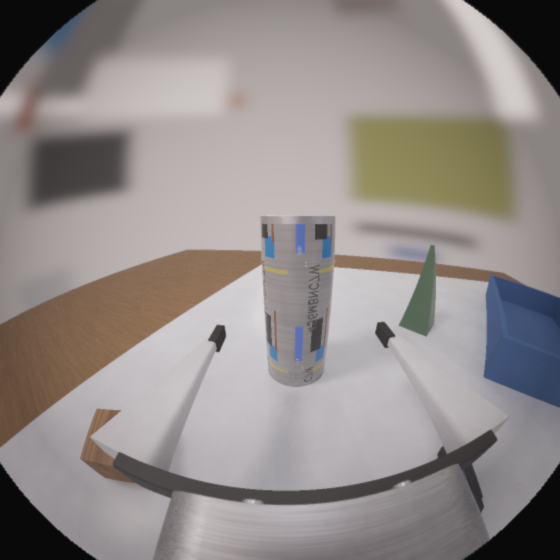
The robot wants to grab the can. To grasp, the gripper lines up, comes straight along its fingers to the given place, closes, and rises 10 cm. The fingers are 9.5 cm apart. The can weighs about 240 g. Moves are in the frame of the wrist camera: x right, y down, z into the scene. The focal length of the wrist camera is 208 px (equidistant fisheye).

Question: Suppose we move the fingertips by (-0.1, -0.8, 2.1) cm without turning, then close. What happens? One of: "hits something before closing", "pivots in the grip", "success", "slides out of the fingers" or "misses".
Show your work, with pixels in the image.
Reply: Open fingertips: (231, 313) and (362, 311)
Their height above the table: 6.8 cm
Way in: clear.
The fingers overlap it by 0.7 cm from their tips.
They meet a corner or a slope.
That's too steep for friction to hold.
Answer: slides out of the fingers

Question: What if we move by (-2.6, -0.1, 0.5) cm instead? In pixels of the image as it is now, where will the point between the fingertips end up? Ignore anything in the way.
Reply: (260, 327)

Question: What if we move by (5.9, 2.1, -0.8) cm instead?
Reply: (392, 359)
